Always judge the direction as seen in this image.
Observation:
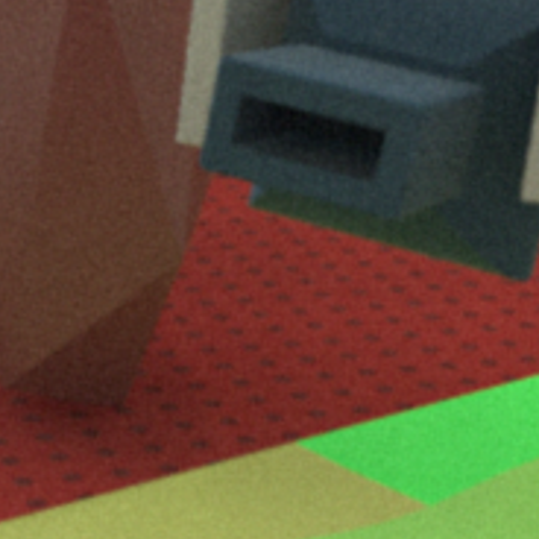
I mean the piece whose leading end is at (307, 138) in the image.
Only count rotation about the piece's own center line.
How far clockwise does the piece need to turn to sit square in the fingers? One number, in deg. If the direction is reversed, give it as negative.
-4.8

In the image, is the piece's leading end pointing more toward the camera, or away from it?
Toward

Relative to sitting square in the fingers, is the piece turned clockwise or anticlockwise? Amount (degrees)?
4.8 deg clockwise
